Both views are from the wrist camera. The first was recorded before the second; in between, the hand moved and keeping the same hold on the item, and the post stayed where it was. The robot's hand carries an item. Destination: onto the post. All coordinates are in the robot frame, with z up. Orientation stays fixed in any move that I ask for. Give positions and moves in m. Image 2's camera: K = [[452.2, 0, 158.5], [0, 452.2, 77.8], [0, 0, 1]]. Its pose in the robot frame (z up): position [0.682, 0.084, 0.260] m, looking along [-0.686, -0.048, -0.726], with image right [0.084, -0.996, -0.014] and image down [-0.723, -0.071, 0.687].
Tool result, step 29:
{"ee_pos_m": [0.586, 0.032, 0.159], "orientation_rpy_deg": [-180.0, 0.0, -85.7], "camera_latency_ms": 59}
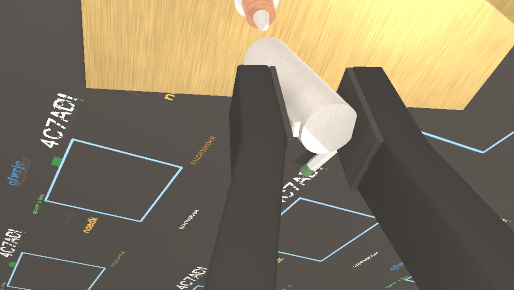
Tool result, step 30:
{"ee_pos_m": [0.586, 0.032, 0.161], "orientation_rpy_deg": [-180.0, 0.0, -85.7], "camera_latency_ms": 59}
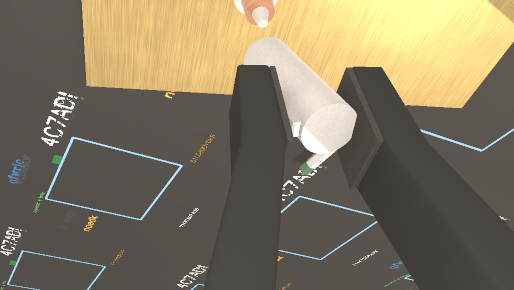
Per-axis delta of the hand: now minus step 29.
[0.000, 0.000, 0.002]
